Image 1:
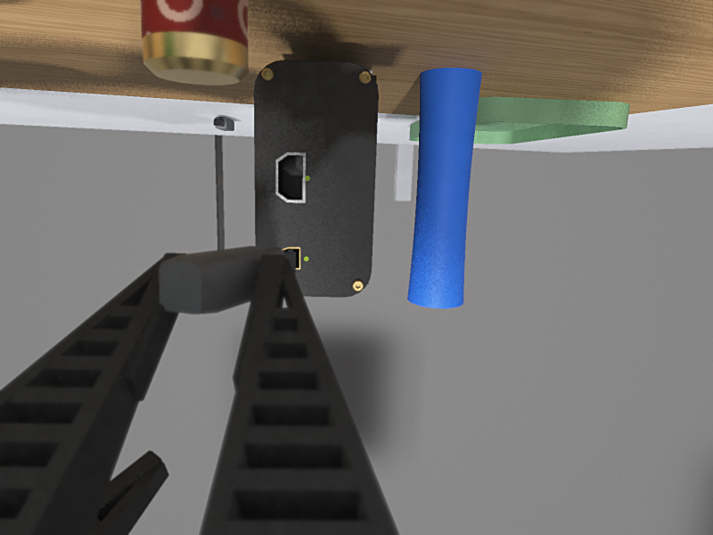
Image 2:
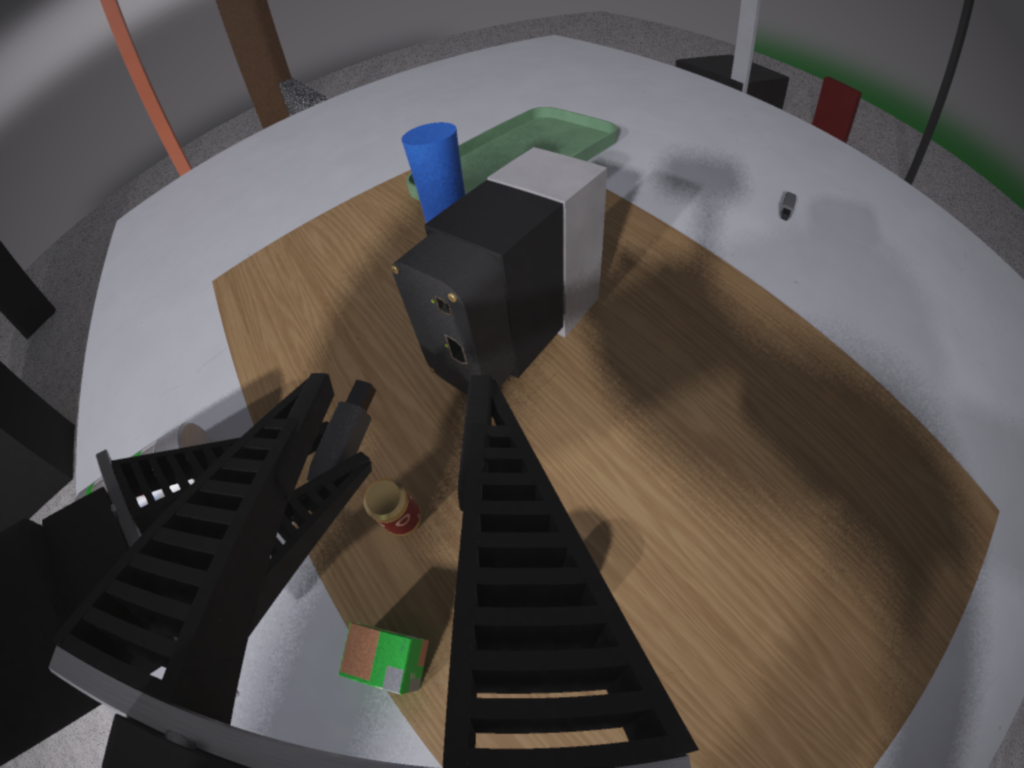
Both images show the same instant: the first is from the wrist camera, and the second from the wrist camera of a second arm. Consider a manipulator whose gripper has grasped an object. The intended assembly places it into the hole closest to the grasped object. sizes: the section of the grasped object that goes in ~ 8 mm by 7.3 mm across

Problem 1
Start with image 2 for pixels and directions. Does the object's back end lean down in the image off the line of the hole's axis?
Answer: Yes
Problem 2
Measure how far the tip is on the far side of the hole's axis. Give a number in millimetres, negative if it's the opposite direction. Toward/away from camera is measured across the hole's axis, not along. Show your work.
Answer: Image 2: tip at (367, 385), hole at (443, 306)
Image 1: tip at (285, 264), hole at (290, 258)
Let g be the gap along the axis, d the offset away from image 2's camera, and s the offset downward in image 2
s ≈ 1.7 mm
In image 2 it looks 46.8 mm out along the axis: 0.91 g + 0.42 d = 46.8
In image 1 it looks 2.3 mm out along the axis: 0.21 g - 0.96 d - 0.17 s = 2.3
Solving: g = 47.8 mm, d = 7.8 mm
Answer: 7.8
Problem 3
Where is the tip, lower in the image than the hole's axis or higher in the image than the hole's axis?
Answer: Lower
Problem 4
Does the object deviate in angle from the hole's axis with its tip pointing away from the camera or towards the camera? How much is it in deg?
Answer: Away, 10 degrees
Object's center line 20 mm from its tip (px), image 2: (348, 426)
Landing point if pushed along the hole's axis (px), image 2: (440, 314)
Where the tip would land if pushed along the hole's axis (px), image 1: (299, 241)
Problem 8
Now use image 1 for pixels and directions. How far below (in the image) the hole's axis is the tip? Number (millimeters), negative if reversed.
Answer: -7.1
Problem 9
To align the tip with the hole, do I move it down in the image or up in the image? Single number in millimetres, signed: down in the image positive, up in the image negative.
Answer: 7.1
